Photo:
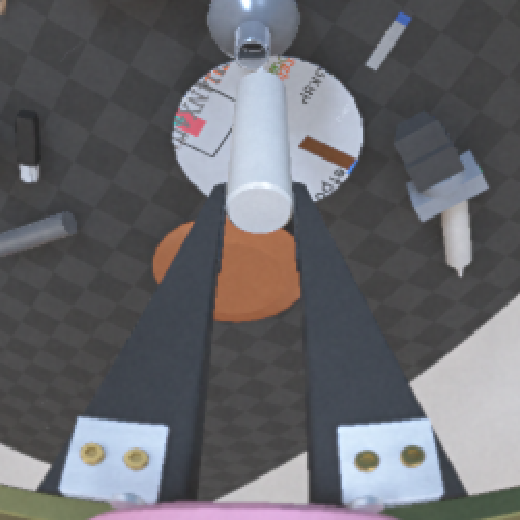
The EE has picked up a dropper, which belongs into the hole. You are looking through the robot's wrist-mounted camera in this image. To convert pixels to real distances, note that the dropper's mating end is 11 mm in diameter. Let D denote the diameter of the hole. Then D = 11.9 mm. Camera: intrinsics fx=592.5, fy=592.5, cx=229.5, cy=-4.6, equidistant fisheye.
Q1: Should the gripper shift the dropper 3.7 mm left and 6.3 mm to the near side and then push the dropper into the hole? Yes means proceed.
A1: Yes. It's already straight, so go ahead.
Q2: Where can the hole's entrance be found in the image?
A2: (252, 55)
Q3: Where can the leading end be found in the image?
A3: (261, 69)
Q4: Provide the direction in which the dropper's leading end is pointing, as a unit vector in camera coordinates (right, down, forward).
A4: [0.05, -0.34, 0.94]
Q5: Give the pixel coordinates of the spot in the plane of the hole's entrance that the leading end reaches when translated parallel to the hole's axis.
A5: (261, 69)
